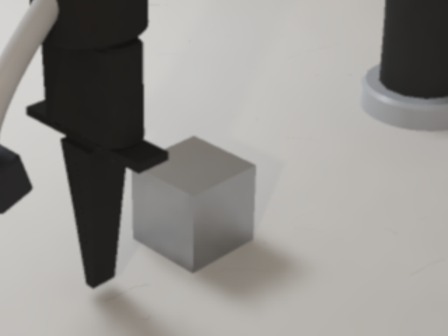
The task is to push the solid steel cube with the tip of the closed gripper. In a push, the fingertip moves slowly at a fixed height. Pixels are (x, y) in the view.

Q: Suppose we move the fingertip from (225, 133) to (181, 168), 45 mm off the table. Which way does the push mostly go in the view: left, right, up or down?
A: left

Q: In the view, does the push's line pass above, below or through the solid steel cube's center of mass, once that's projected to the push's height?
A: Above it

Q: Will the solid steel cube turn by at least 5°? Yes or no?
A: Yes
